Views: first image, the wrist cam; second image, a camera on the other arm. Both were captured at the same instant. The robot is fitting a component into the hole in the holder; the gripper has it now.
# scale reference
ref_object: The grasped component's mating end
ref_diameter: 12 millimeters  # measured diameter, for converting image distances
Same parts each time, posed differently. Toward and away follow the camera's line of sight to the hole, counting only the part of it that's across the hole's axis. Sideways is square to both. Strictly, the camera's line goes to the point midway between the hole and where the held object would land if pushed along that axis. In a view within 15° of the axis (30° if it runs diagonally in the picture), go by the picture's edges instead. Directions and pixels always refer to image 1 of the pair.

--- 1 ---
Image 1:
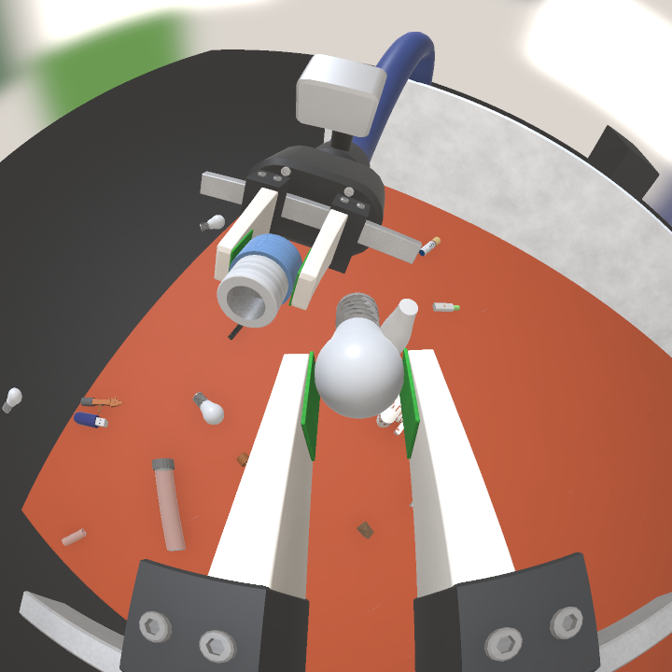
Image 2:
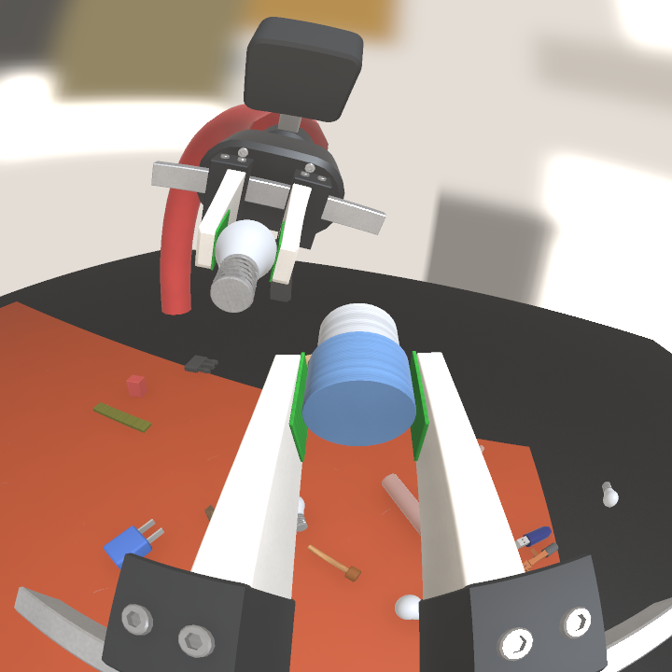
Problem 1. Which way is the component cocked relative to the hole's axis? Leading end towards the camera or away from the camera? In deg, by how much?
away, 4°

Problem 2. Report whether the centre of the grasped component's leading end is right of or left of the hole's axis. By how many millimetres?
right, 31.3 mm

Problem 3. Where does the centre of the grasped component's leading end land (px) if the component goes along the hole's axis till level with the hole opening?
x=357, y=307

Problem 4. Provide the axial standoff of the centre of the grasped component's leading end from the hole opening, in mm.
0.9 mm

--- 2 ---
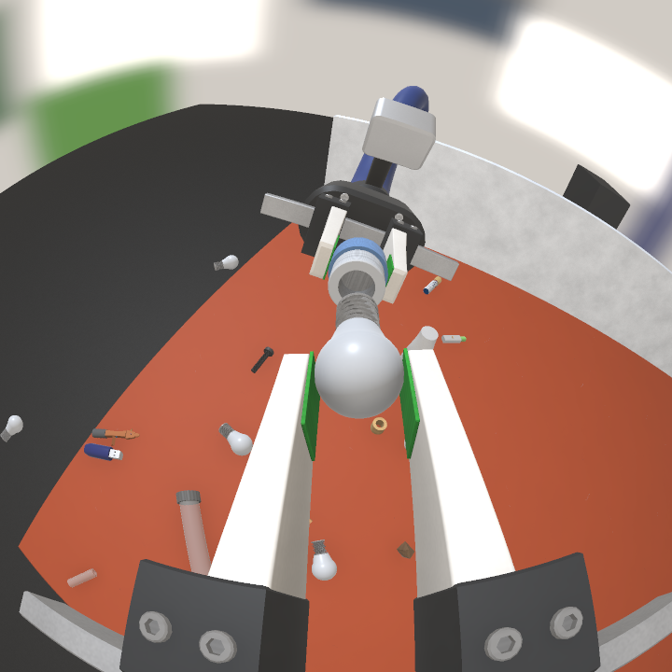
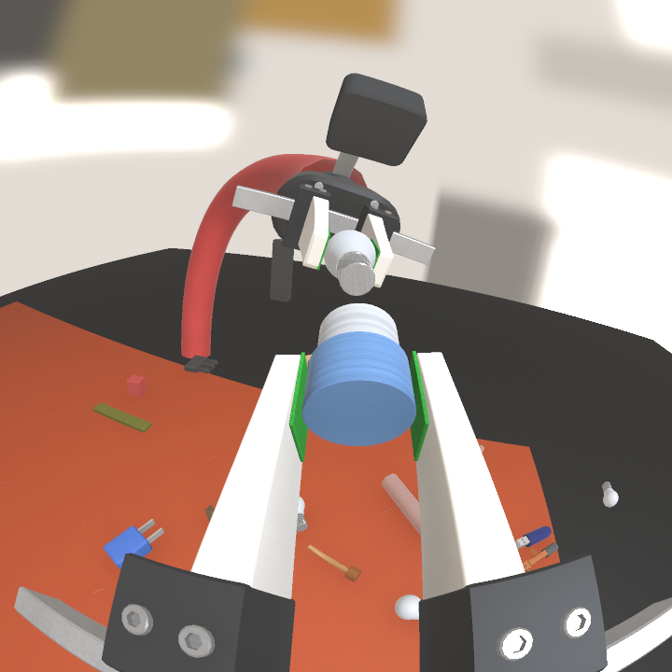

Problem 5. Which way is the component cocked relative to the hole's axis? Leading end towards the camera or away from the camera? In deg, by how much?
towards, 8°

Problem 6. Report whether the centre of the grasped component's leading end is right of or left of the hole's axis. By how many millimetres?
right, 0.8 mm

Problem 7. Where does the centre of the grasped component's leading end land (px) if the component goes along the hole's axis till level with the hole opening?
x=359, y=279

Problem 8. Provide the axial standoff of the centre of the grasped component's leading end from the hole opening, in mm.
23.1 mm
